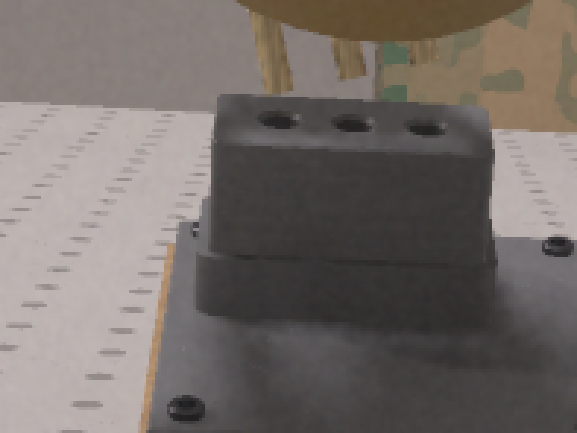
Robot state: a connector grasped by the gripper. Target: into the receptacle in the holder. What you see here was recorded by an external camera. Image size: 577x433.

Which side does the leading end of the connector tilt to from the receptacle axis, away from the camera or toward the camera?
Toward
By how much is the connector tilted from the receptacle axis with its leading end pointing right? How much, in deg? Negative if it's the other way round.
14
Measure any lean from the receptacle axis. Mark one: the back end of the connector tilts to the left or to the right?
left
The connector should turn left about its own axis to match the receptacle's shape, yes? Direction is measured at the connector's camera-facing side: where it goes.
Yes
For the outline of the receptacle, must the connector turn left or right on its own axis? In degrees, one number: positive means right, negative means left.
-7
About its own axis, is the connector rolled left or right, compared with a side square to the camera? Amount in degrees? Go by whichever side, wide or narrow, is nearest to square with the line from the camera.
Right, 6°
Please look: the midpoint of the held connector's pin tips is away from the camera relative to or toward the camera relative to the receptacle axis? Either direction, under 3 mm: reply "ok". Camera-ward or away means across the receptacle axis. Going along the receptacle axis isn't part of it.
ok
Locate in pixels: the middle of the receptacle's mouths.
(353, 123)
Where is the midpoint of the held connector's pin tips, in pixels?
(353, 77)
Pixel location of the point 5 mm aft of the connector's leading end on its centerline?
(347, 47)
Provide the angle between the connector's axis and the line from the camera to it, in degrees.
87°
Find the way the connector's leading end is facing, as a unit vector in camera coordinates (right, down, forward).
[0.18, 0.97, 0.15]
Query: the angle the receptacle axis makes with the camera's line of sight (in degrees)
67°
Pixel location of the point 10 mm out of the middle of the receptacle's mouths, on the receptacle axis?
(357, 65)
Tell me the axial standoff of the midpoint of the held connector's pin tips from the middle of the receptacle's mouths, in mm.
8 mm
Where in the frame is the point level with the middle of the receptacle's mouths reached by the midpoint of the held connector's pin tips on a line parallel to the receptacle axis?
(350, 123)
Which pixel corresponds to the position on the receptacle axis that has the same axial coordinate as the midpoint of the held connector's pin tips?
(356, 77)
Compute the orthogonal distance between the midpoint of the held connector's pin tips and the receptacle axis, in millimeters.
1 mm
